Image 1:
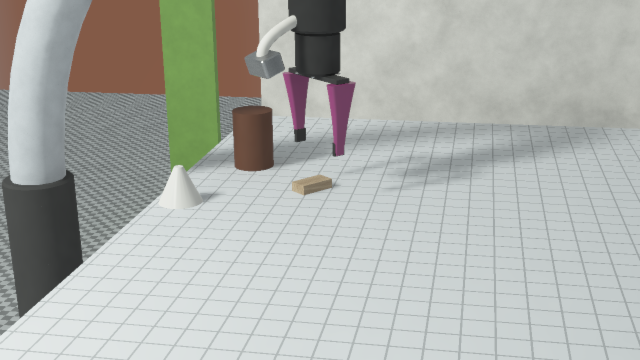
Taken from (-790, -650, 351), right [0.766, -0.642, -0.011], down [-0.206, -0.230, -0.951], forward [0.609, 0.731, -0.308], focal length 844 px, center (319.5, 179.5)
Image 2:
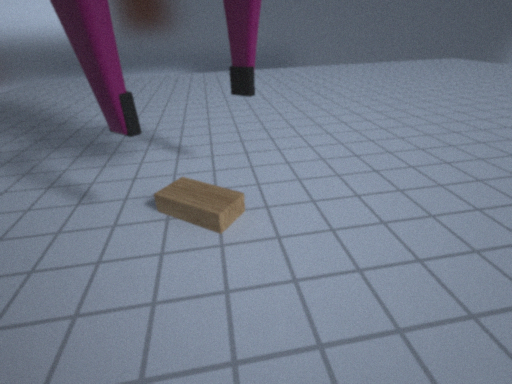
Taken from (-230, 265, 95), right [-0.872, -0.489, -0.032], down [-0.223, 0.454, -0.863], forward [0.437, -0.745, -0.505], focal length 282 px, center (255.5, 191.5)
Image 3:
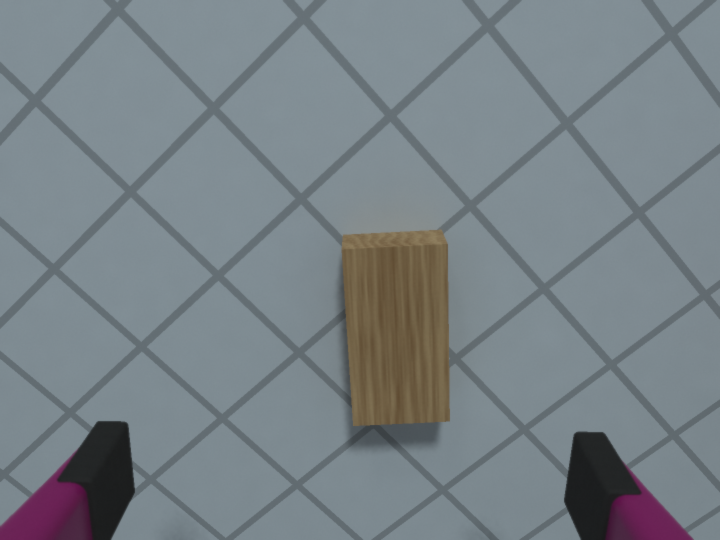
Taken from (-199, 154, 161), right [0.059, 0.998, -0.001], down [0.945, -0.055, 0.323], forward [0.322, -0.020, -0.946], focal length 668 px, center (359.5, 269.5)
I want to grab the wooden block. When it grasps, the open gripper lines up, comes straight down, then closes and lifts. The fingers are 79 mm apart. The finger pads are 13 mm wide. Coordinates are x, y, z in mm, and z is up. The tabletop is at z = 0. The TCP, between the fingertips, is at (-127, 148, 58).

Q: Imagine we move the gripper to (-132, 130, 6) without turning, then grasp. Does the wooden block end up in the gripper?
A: No

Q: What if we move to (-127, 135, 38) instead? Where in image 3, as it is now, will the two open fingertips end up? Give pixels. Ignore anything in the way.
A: (100, 404) and (476, 413)
